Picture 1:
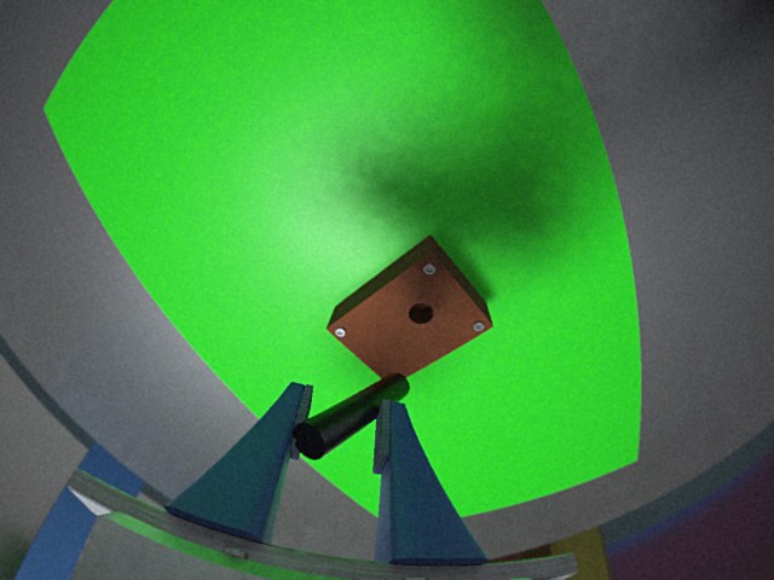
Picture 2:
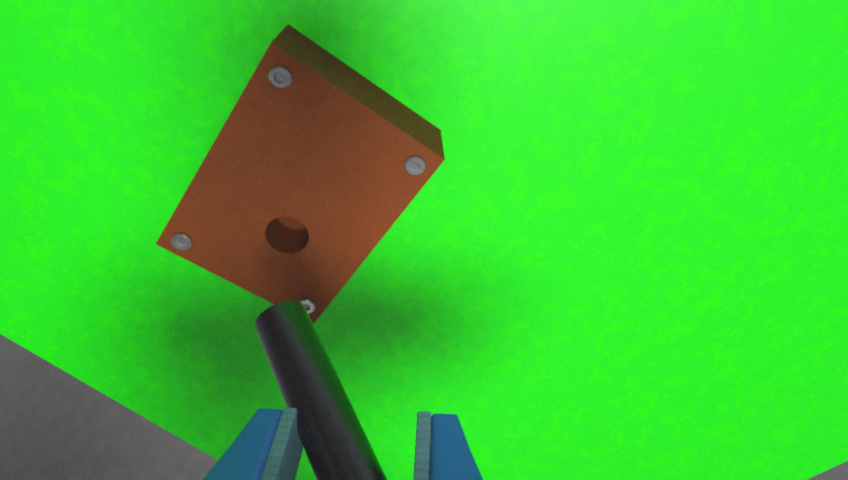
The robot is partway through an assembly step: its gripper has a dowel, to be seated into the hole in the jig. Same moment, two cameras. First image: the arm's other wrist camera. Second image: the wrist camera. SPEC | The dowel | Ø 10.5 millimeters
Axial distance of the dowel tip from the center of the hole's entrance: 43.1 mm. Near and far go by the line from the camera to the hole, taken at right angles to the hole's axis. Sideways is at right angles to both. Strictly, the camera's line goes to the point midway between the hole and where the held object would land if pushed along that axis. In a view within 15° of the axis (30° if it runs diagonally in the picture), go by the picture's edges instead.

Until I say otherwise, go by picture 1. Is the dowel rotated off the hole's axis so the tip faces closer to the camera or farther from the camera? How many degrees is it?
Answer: Farther, 26°
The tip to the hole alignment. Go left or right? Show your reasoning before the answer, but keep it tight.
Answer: Tip at (396, 386), hole at (421, 313)
Gap along the axis ≈ 43.1 mm
Pushed straight in, it lands at (402, 320)
Its miss has a component of 17.9 px left
Scale that way ≈ 2.13 px/mm
Offset = 17.9 / 2.13 = 8.4 mm
Answer: Right
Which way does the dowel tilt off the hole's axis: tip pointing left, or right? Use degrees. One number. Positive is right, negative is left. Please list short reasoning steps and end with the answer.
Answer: Tip at (396, 386)
50 mm back along its center line: (313, 438)
If it were straight, that would be at (384, 509)
The difference has a component of 70.8 px left
At about 3.77 px/mm, that's 70.8 / 3.77 = 18.8 mm
Its back end leans asin(18.8 / 50) = 22° that way, so its tip points right
Answer: 22
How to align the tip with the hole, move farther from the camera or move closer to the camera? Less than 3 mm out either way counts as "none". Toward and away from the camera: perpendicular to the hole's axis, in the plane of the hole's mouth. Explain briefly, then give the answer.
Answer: Picture 1: tip at (396, 386), hole at (421, 313)
Picture 2: tip at (280, 317), hole at (287, 235)
Let g be the gap along the axis, d the offset away from picture 1's camera, and s the offset to the right in picture 1
s ≈ -8.4 mm
In picture 1 it looks 27.2 mm out along the axis: 0.55 g + 0.83 d + 0.04 s = 27.2
In picture 2 it looks 16.2 mm out along the axis: 0.54 g - 0.68 d + 0.49 s = 16.2
Solving: g = 43.3 mm, d = 4.5 mm
Answer: Closer
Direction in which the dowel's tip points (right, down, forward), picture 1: [0.45, -0.04, 0.89]
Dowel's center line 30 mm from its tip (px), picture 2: (339, 450)
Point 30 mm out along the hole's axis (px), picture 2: (263, 303)
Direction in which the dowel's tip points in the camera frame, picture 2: [-0.48, -0.69, 0.54]
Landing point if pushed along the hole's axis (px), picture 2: (311, 215)
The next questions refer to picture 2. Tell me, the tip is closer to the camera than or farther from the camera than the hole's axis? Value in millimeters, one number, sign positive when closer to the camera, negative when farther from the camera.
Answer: 8.5
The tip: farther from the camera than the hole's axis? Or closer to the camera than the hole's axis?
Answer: Closer
